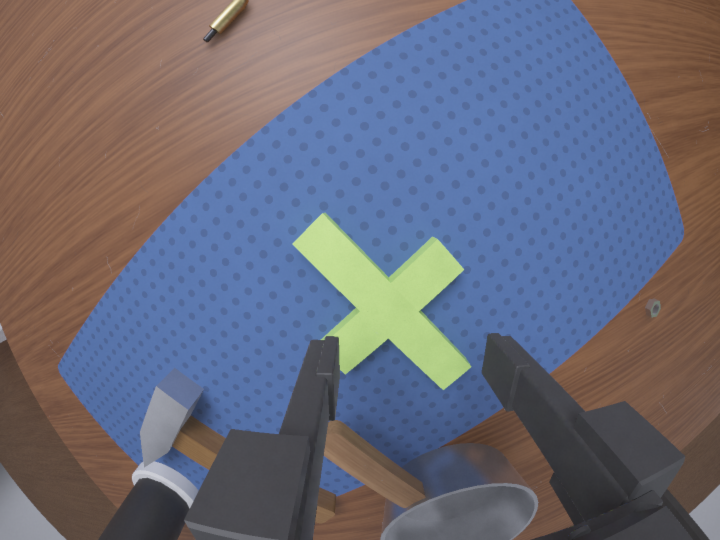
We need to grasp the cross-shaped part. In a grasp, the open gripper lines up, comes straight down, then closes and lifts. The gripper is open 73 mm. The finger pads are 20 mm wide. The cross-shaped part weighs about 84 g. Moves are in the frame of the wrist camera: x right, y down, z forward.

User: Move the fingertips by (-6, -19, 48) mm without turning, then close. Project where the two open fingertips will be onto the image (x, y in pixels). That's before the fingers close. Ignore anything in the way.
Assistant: (334, 307) and (449, 307)

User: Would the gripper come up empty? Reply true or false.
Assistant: true

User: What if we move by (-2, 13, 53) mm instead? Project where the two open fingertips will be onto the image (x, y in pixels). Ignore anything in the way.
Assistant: (341, 354) and (450, 352)

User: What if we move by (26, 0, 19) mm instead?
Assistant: (390, 348) and (512, 342)

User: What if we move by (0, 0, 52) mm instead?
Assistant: (344, 336) and (455, 334)

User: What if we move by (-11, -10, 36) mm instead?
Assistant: (324, 325) and (446, 324)
